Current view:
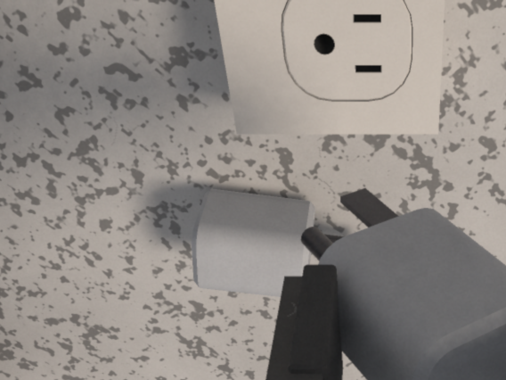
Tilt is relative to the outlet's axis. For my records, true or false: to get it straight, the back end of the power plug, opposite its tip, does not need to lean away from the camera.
False

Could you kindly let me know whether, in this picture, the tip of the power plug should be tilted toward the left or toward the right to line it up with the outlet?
The tip should be tilted toward the right.

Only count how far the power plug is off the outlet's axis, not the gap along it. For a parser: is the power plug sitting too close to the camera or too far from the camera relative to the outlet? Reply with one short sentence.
It is too far from the camera.
